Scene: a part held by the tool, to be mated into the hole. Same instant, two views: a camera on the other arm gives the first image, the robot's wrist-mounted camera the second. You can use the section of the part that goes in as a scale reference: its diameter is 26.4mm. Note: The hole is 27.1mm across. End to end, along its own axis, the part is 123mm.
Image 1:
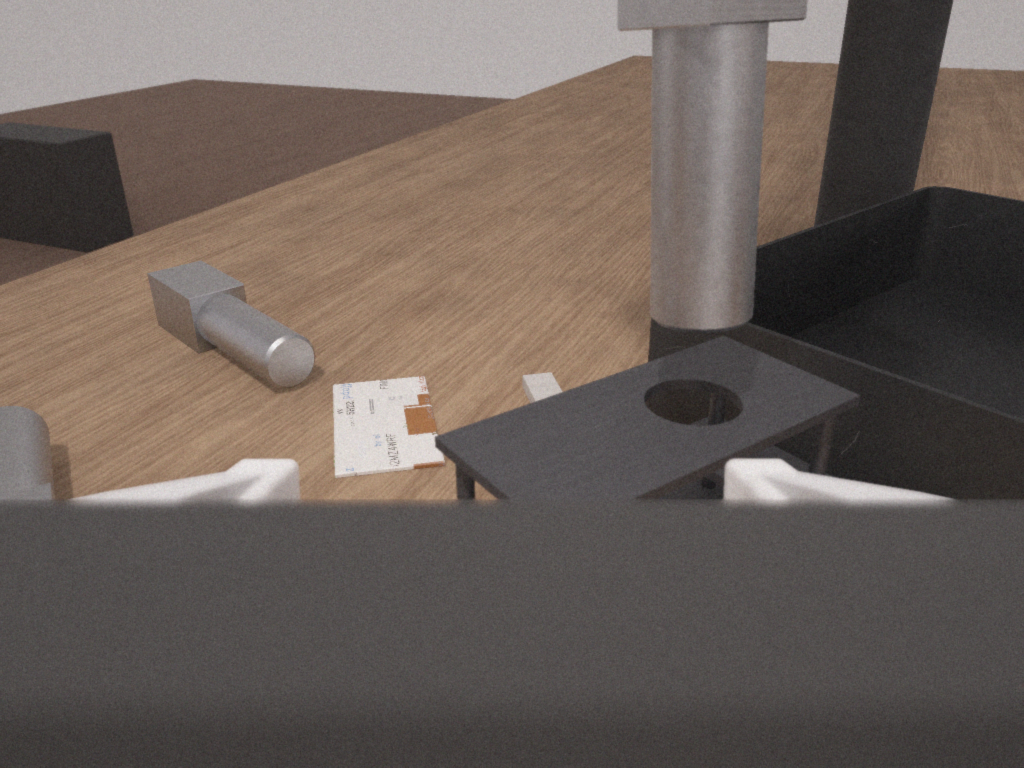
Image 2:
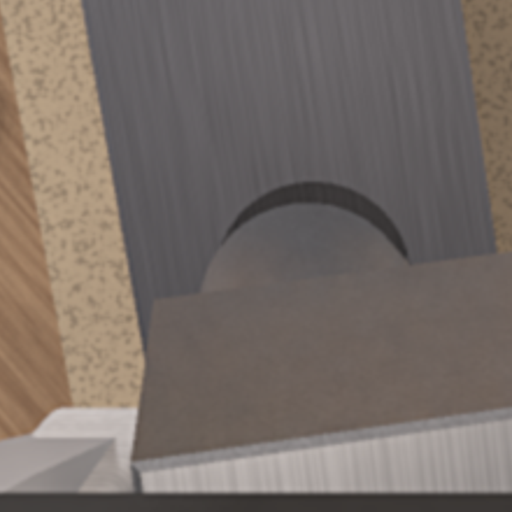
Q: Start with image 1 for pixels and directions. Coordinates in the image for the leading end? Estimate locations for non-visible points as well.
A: (700, 318)

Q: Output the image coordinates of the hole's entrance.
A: (693, 401)

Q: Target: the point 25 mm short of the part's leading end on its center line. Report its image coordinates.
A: (703, 224)

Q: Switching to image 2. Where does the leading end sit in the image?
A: (306, 307)

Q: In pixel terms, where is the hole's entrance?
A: (313, 279)

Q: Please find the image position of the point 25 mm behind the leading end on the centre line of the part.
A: (321, 346)

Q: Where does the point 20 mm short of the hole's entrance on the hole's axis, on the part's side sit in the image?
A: (308, 303)

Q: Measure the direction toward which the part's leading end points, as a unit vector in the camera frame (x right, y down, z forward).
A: [-0.13, -0.14, 0.98]

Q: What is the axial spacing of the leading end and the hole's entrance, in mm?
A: 24.9

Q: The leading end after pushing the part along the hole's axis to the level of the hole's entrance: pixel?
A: (313, 277)

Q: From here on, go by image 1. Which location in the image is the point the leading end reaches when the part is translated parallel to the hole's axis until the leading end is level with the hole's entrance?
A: (692, 401)

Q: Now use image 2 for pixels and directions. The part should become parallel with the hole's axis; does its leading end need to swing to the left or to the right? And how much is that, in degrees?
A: 5.8° right

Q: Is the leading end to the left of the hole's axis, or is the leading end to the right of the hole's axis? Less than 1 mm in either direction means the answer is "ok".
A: ok
